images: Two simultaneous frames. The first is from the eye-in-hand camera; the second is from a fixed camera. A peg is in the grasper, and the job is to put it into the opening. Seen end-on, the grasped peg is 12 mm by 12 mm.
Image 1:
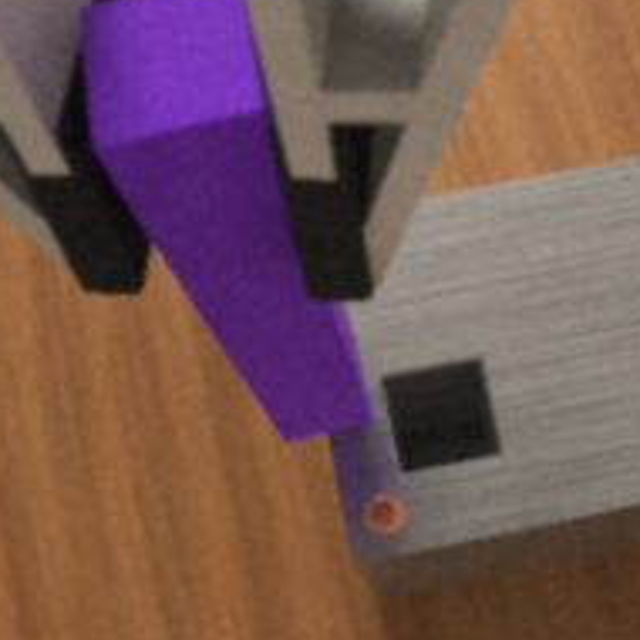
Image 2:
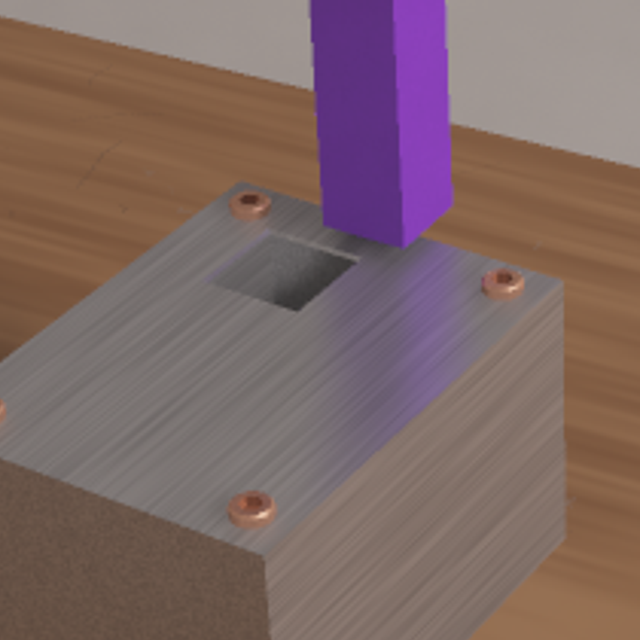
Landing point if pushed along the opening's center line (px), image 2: x=388, y=228
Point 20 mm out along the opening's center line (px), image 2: x=272, y=130
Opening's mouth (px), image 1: x=440, y=415
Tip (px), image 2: x=388, y=215

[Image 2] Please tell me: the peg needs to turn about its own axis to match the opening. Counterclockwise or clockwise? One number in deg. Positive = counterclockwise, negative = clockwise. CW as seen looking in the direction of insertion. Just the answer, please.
-2

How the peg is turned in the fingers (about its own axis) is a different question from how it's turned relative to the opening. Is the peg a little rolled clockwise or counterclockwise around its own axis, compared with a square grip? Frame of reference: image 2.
Counterclockwise
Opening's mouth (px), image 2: x=282, y=269
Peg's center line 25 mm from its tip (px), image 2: x=379, y=41
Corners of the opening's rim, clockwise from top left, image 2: x=206, y=280, x=269, y=230, x=357, y=258, x=296, y=309
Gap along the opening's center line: 1.9 mm
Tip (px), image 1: x=320, y=389
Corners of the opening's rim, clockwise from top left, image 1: x=381, y=377, x=479, y=357, x=501, y=453, x=400, y=473
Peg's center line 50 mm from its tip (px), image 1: x=252, y=245
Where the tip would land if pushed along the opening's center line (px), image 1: x=322, y=393
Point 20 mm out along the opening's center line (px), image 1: x=434, y=371

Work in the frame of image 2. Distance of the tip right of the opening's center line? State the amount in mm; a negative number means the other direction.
13.7

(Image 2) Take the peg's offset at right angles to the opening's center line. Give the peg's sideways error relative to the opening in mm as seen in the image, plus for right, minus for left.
+13.7 mm

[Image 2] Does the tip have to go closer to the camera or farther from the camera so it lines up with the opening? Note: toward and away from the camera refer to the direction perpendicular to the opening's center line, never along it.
Closer

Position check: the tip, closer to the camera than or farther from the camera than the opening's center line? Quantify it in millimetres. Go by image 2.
Farther, 8.5 mm

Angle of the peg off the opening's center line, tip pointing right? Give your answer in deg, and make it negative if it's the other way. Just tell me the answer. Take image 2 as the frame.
0

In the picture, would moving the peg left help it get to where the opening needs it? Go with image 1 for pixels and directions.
No

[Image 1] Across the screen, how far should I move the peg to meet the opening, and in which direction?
14.2 mm to the right
